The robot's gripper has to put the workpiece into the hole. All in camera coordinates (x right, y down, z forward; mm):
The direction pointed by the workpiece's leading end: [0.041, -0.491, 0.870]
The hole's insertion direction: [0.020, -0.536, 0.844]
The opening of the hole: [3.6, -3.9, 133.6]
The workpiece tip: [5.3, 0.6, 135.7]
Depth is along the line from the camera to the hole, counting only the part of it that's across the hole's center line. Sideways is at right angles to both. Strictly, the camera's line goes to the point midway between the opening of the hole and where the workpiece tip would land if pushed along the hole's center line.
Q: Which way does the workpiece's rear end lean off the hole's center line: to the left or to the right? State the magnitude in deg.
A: left, 1°
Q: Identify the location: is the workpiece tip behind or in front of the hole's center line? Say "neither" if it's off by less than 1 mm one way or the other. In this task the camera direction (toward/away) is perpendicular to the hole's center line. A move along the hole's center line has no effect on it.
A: behind
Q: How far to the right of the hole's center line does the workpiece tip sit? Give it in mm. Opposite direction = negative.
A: 1.6
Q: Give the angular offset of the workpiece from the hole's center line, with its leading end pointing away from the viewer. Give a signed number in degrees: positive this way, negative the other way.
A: 3
